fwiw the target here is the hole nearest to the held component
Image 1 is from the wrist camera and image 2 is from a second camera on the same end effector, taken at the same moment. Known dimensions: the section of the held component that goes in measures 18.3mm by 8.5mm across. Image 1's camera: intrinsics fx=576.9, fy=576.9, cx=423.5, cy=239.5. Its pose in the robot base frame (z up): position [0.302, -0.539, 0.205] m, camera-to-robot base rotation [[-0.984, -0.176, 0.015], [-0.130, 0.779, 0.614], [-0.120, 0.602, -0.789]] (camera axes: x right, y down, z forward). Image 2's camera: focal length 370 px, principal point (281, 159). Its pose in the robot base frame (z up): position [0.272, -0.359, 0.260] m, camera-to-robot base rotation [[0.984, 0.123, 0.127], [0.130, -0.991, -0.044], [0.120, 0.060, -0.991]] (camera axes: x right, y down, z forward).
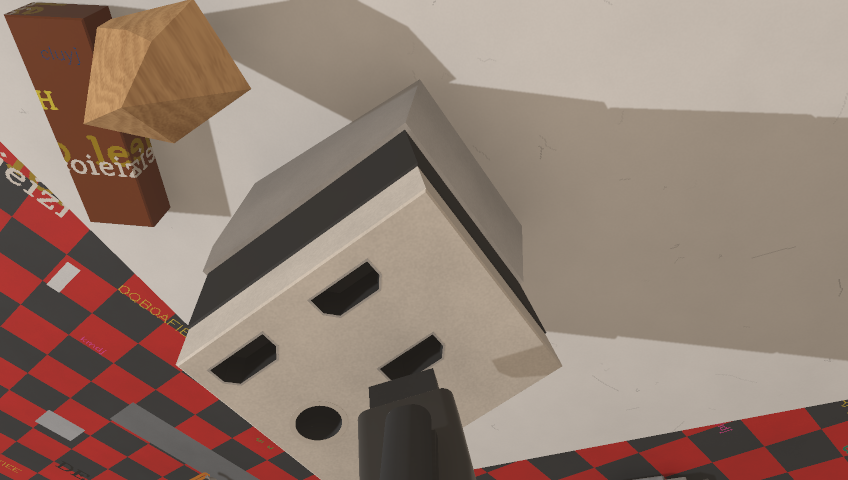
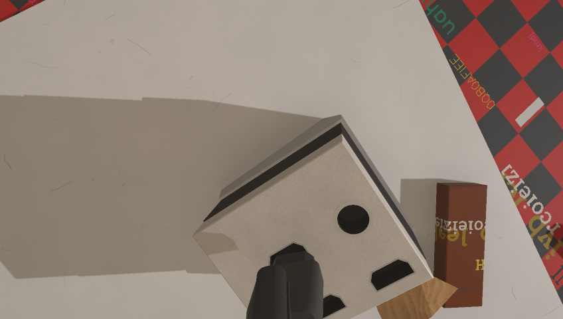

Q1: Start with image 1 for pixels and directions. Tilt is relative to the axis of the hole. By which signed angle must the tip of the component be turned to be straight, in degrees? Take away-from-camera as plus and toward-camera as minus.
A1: -3°

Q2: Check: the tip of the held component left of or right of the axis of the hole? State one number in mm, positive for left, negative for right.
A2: 4.1

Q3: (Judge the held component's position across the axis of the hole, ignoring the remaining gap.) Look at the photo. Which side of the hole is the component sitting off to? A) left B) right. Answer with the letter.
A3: A

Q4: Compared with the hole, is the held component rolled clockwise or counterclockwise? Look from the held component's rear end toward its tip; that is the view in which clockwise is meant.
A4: Clockwise

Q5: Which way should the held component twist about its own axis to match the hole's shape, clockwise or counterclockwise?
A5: Counterclockwise

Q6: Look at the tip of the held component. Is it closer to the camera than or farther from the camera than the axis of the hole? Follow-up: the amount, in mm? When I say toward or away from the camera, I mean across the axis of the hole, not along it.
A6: Farther, 2.2 mm

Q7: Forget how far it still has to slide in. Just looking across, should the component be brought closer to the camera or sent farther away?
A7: closer

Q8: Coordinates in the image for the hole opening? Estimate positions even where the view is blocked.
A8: (414, 360)

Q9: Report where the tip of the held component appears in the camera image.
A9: (404, 388)

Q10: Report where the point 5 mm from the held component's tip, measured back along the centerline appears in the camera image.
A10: (406, 400)

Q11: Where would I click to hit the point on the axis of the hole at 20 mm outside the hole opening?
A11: (424, 410)

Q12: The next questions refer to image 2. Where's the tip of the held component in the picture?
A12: (293, 261)

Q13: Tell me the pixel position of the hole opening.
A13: (287, 257)

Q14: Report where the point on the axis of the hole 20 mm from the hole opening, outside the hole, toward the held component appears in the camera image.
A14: (281, 281)

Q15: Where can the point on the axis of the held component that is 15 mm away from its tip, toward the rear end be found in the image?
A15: (290, 282)

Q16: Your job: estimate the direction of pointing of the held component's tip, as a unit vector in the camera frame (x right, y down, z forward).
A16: [0.12, -0.29, 0.95]

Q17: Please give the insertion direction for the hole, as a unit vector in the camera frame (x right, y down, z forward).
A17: [0.14, -0.23, 0.96]

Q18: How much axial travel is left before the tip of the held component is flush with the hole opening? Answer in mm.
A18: 8.1 mm

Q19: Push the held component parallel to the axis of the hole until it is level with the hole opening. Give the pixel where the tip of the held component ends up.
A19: (295, 252)

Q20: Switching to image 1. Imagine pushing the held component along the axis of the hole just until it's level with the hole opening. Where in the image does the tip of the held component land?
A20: (401, 369)

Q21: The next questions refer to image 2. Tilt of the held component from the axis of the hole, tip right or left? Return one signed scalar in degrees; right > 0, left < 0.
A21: -1
